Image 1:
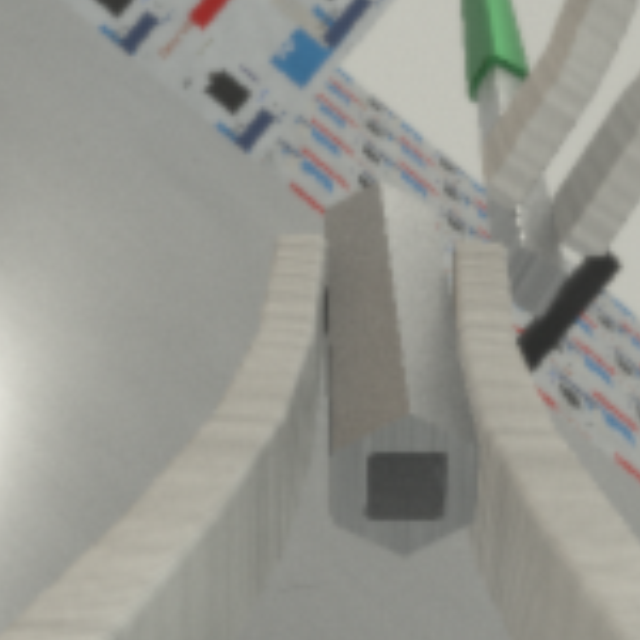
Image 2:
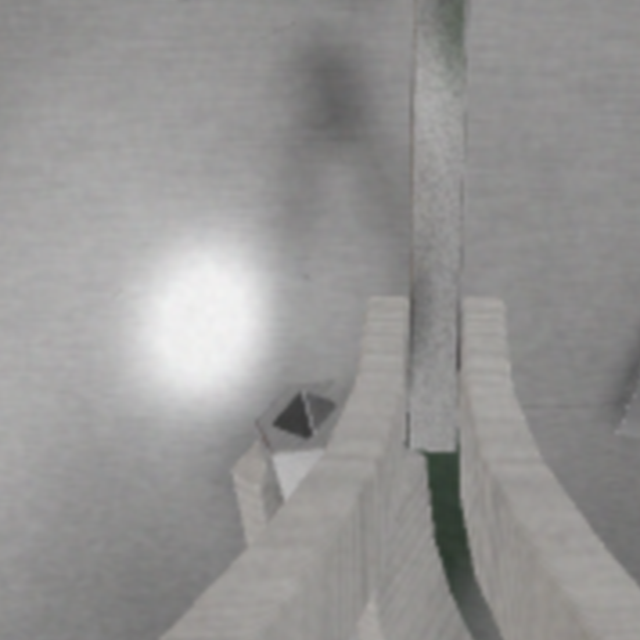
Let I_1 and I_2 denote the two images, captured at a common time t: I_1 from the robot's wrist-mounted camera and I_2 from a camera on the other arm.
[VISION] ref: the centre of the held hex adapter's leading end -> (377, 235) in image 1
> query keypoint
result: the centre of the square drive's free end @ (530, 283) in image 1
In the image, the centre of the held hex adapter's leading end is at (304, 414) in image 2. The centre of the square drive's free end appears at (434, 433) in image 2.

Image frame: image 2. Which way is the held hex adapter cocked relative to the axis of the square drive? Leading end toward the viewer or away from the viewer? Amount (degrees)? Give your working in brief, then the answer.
Leading end at (304, 414)
10 mm back along its center line: (319, 469)
If it were straight, that would be at (306, 474)
The difference has a component of 2.7 px away from the viewer
At about 5.57 px/mm, that's 2.7 / 5.57 = 0.5 mm
Its tail end leans asin(0.5 / 10) = 3° that way, so its leading end points toward the viewer
Answer: 3° toward

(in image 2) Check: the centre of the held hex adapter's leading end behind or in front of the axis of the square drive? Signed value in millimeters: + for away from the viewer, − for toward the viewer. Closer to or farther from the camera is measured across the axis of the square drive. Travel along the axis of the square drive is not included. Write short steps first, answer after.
Image 2: leading end at (304, 414), square drive at (434, 433)
Image 1: leading end at (377, 235), square drive at (530, 283)
Let g be the gap along the axis, d the offset away from image 2's camera, and s the offset to the right in image 2
s ≈ -17.3 mm
In image 2 it looks -2.0 mm out along the axis: 0.75 g - 0.66 d - 0.05 s = -2.0
In image 1 it looks -7.1 mm out along the axis: 0.43 g + 0.62 d + 0.65 s = -7.1
Solving: g = 1.3 mm, d = 5.8 mm
Answer: 5.8

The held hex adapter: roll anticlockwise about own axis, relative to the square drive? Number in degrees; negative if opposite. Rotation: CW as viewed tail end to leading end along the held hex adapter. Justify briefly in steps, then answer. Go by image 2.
Across its leading end, its midline runs from (273, 451) to (333, 380)
Matched to the square drive, that would run from (295, 454) to (313, 377)
So it's rolled about 28° anticlockwise
Answer: 28

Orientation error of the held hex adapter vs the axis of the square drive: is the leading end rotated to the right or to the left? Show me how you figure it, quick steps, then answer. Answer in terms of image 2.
Leading end at (304, 414)
10 mm back along its center line: (319, 469)
If it were straight, that would be at (306, 474)
The difference has a component of 13.1 px to the right
At about 7.22 px/mm, that's 13.1 / 7.22 = 1.8 mm
Its tail end leans asin(1.8 / 10) = 10° that way, so its leading end points to the left
Answer: Left

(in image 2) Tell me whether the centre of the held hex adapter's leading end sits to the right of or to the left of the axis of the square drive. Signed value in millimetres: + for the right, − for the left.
-17.3

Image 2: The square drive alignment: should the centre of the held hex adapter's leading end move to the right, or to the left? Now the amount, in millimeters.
17.3 mm right
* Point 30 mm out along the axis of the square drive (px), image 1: (555, 436)
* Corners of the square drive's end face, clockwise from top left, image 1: (520, 246), (569, 273), (540, 319), (492, 292)
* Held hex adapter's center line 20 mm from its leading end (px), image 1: (391, 349)
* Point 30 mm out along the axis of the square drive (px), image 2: (430, 610)
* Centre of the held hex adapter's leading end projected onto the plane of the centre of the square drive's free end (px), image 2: (304, 406)
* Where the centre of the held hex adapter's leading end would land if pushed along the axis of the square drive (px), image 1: (378, 230)
